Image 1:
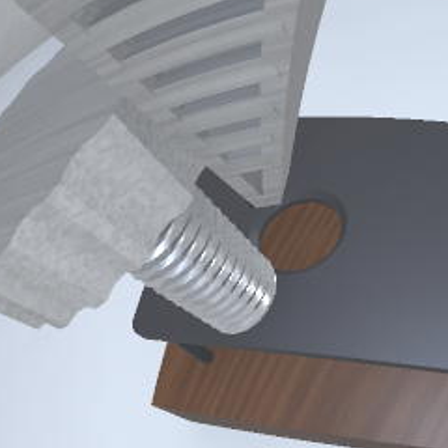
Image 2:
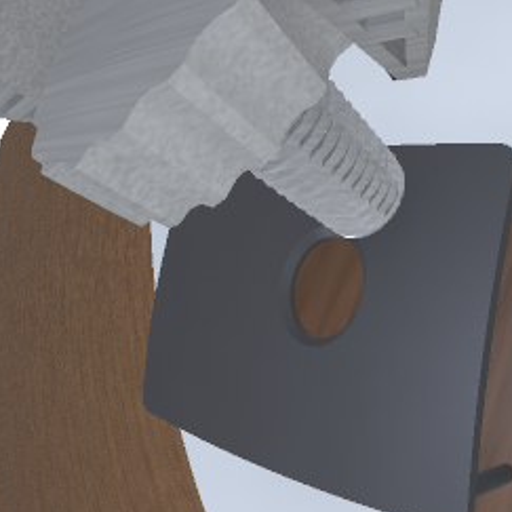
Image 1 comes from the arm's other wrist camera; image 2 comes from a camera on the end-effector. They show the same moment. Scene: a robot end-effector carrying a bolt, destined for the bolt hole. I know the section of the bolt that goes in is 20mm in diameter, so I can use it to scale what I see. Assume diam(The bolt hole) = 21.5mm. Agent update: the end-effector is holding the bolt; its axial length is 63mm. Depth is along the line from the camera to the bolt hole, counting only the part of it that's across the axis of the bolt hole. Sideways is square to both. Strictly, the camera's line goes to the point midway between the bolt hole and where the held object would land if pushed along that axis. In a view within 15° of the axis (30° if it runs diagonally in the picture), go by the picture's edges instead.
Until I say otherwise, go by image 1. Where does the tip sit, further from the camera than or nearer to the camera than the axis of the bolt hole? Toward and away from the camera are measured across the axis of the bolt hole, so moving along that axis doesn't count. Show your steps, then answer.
Image 1: tip at [241, 294], bolt hole at [296, 229]
Image 2: tip at [364, 194], bolt hole at [319, 284]
Let g be the gap along the axis, d the offset away from image 1's camera, and s the offset to the right in image 1
s ≈ -19.3 mm
In image 1 it looks -6.8 mm out along the axis: 0.64 g + 0.76 d + 0.1 s = -6.8
In image 2 it looks -3.1 mm out along the axis: 0.69 g - 0.58 d + 0.44 s = -3.1
Solving: g = 1.4 mm, d = -7.6 mm
Answer: nearer
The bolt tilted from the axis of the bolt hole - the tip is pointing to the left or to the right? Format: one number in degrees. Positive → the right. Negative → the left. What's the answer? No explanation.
+7
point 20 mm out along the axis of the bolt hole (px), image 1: [271, 176]
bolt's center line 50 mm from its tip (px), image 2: [208, 44]
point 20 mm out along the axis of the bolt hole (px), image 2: [251, 261]
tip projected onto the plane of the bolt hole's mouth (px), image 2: [368, 196]
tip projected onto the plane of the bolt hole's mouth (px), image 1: [243, 297]
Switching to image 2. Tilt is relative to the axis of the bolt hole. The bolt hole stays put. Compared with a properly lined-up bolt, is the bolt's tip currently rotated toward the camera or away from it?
The tip is rotated 5° away from the camera.
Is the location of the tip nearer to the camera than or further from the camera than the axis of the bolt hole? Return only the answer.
nearer
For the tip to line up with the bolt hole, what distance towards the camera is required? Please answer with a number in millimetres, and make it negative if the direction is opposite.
-2.9
